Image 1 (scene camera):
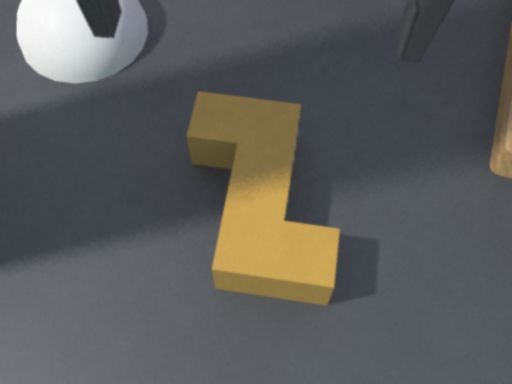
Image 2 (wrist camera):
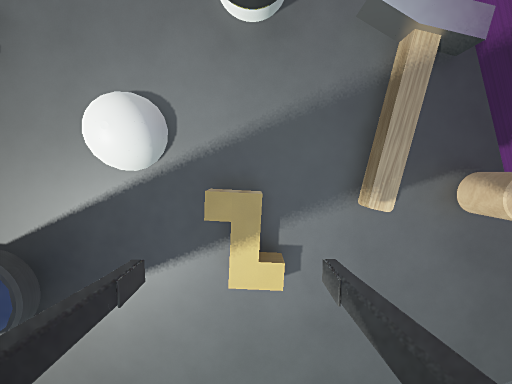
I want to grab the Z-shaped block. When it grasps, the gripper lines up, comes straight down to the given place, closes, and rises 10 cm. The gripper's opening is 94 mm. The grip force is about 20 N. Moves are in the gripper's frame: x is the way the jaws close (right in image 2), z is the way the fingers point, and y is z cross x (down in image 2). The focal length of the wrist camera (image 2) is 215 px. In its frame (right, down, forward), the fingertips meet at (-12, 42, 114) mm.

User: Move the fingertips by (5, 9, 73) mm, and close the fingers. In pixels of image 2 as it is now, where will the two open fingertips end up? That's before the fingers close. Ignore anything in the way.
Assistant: (193, 241) and (301, 241)

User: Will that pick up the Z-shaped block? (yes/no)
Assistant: no

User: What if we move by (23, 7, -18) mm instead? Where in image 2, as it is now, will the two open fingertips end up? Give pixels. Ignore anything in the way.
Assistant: (176, 303) and (384, 302)

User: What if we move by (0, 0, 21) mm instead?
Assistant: (161, 255) and (311, 254)

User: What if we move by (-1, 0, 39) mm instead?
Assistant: (170, 245) and (302, 244)

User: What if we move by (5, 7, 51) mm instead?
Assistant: (184, 248) and (306, 247)

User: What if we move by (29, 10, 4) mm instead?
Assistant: (202, 283) and (370, 282)

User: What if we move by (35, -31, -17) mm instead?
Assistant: (203, 221) and (416, 220)

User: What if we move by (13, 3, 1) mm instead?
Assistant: (170, 274) and (344, 273)

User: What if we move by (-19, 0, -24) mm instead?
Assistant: (71, 296) and (295, 295)
